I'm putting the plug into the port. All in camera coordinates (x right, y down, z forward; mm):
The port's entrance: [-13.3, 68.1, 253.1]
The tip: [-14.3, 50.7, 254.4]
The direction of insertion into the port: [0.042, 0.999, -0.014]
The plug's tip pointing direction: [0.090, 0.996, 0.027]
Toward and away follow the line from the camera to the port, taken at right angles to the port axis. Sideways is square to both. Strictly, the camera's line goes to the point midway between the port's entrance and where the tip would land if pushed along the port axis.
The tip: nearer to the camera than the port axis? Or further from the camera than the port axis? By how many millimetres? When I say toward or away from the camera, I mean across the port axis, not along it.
Further, 1.0 mm

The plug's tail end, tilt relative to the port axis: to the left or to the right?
Left

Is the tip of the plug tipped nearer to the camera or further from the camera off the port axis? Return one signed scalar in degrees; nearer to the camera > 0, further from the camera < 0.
-2
